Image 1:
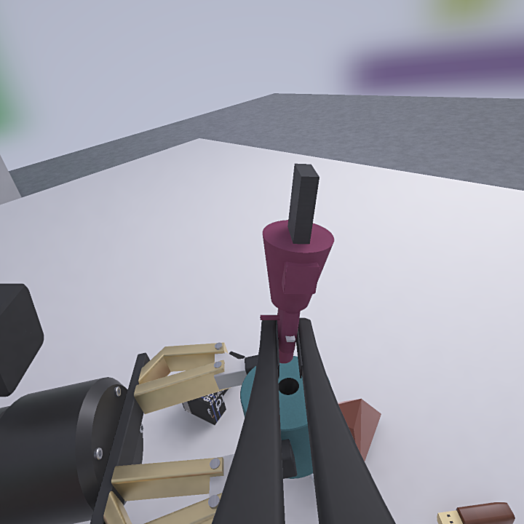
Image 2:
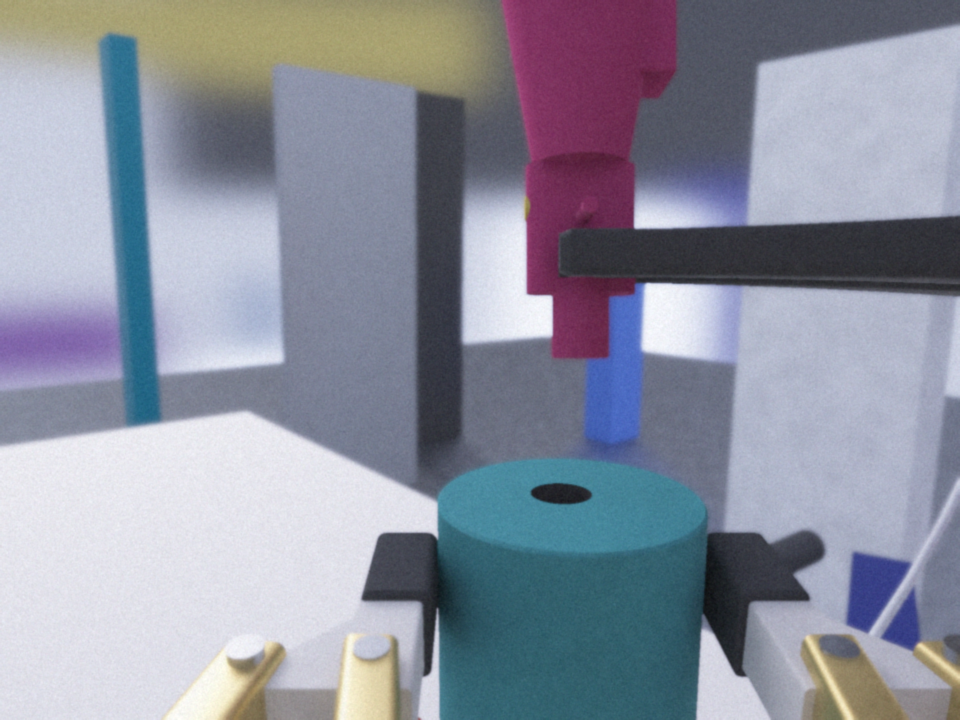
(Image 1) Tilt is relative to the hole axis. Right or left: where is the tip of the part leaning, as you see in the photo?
left
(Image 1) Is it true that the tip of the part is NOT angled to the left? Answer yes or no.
no
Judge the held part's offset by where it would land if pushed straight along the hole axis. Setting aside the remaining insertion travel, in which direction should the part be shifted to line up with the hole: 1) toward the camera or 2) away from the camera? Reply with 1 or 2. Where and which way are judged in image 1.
2
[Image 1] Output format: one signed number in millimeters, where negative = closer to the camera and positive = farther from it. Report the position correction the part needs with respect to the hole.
2.5
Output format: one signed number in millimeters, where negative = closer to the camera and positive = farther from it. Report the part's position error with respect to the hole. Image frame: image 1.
-2.5
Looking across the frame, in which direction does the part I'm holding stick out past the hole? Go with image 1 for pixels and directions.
To the left.
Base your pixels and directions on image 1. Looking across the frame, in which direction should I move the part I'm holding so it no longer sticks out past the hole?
To the right.
